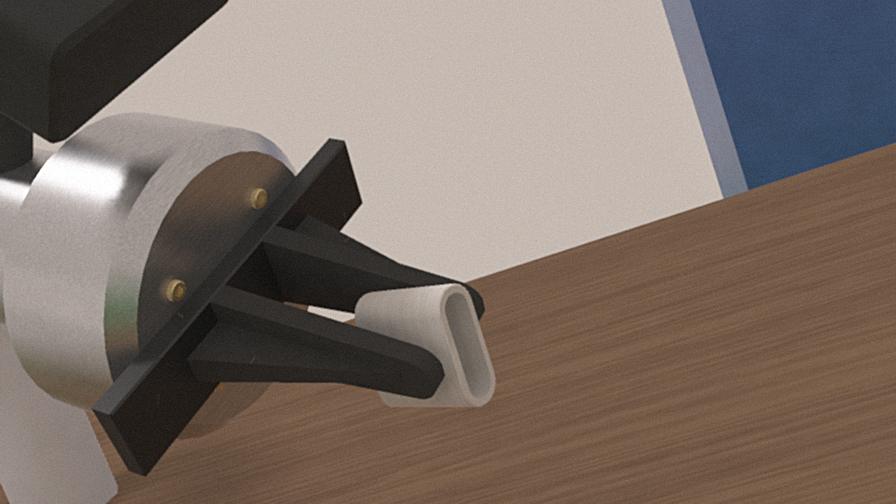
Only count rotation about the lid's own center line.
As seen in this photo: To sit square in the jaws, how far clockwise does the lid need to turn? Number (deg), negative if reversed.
-21
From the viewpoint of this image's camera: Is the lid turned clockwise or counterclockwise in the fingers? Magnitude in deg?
clockwise, 21°
